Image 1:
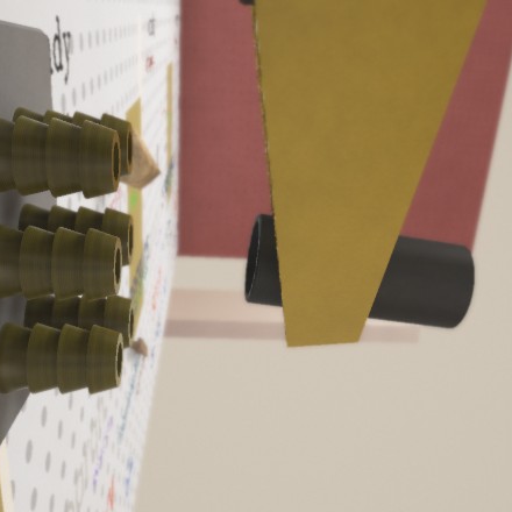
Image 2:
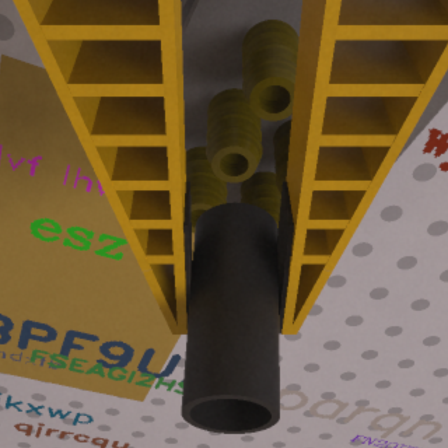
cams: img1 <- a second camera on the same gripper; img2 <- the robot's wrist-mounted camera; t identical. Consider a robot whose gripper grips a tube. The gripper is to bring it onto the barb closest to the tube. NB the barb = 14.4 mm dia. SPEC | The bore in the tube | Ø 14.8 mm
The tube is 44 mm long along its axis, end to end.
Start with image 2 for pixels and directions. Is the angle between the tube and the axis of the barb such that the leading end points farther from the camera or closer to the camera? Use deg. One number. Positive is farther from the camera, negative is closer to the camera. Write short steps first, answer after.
If it were straight, the tube would be seen about 44° from end-on
It's seen about 50° from end-on
Its rear end leans 50 - 44 = 6° farther from the camera, so its leading end points closer to the camera
Final answer: -6
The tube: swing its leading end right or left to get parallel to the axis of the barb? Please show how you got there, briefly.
Leading end at [236, 229]
30 mm back along its center line: [232, 350]
If it were straight, that would be at [236, 340]
The difference has a component of 4.3 px left
At about 5.25 px/mm, that's 4.3 / 5.25 = 0.8 mm
Its rear end leans asin(0.8 / 30) = 2° that way, so its leading end points right
Final answer: Left
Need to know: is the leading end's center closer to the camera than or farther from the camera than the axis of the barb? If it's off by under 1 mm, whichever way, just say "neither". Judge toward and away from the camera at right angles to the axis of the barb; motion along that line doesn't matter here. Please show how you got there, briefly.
Image 2: leading end at [236, 229], barb at [234, 164]
Image 1: leading end at [251, 257], barb at [118, 266]
Let g be the gap along the axis, d the offset away from image 2's camera, and s the offset to the right in image 2
s ≈ 0.5 mm
In image 2 it looks 13.7 mm out along the axis: 0.62 g + 0.79 d = 13.7
In image 1 it looks 25.7 mm out along the axis: 0.99 g + 0.1 d + 0.1 s = 25.7
Solving: g = 26.2 mm, d = -3.2 mm
Final answer: Closer
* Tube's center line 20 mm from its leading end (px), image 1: [348, 271]
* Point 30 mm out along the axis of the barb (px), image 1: [269, 271]
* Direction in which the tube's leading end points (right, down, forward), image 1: [-0.97, -0.13, -0.19]
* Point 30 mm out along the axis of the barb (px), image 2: [234, 252]
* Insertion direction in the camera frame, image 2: [0.02, -0.78, 0.63]
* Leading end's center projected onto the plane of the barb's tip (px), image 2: [236, 154]
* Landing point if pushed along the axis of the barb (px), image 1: [117, 252]
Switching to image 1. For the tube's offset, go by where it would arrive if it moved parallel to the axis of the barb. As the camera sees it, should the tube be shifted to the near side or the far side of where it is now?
the far side
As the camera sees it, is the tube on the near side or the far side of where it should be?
the near side
